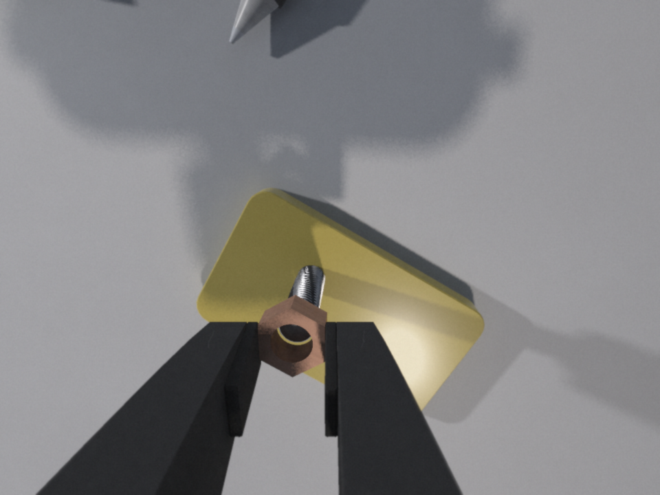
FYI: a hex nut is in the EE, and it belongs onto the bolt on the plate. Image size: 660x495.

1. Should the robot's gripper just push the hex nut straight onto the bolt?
Yes. It's lined up and straight, so slide it straight on.
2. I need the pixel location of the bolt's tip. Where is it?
[296, 326]
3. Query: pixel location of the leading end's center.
[296, 327]
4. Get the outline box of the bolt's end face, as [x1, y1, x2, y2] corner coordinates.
[278, 309, 314, 342]
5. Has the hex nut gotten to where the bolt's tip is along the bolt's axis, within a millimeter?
Yes
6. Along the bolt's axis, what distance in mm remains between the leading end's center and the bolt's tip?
0.2 mm
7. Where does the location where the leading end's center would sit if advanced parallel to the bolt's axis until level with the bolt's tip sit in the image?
[296, 326]
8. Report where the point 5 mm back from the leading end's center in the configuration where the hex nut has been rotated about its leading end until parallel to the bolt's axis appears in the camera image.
[292, 339]
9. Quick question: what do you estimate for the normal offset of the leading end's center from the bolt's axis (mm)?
0.1 mm
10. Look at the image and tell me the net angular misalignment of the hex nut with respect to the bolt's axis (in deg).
0°
